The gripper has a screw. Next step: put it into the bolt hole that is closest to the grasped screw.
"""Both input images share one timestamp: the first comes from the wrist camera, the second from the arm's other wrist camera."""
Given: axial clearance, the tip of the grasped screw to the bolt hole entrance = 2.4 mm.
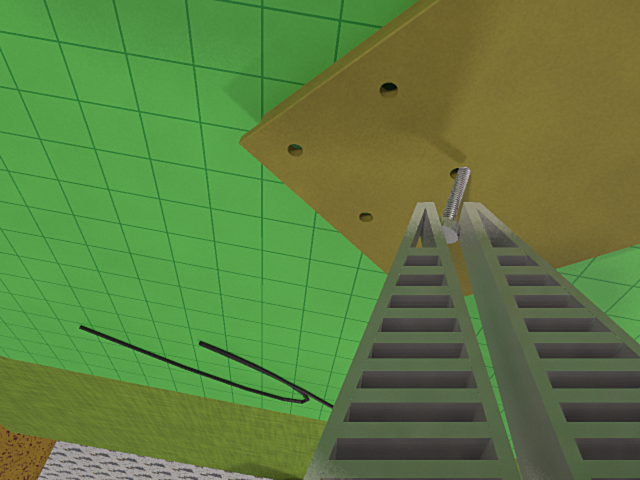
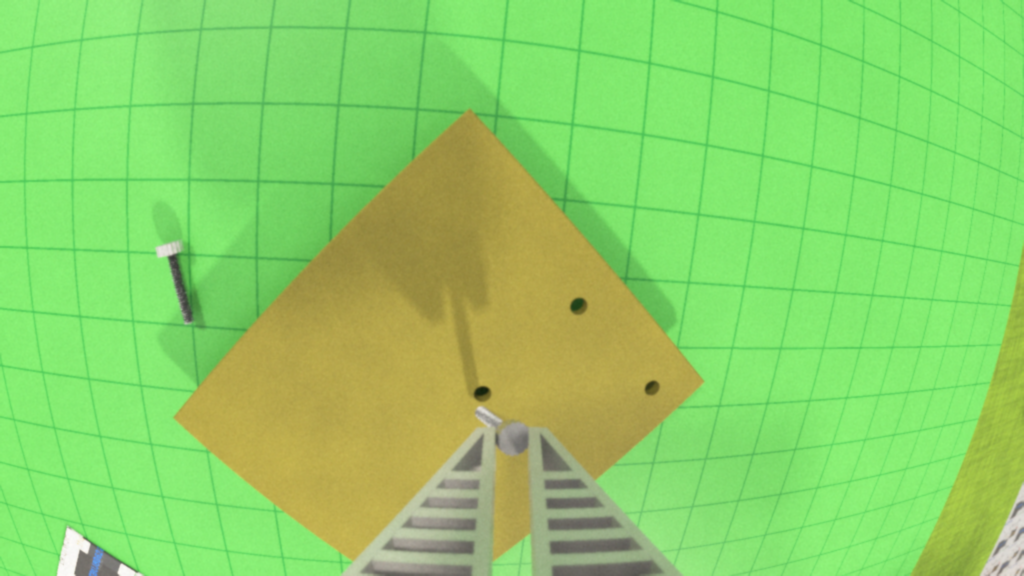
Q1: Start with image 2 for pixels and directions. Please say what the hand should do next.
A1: Swing the screw's rear end 15 degrees left and 7 degrees to the far side, pivoting on its tip. Move the screw 1.5 mm right and 3.3 mm to the near side. Then push it straight in.
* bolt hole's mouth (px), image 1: (458, 174)
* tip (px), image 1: (464, 170)
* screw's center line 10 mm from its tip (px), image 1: (454, 200)
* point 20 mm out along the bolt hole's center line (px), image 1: (460, 231)
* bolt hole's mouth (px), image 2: (482, 394)
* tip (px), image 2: (480, 412)
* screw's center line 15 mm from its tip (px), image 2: (505, 431)
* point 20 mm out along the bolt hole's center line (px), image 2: (493, 435)
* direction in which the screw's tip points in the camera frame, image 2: [-0.39, -0.06, 0.92]
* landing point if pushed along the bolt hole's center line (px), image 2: (479, 407)
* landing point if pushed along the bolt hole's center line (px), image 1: (464, 163)
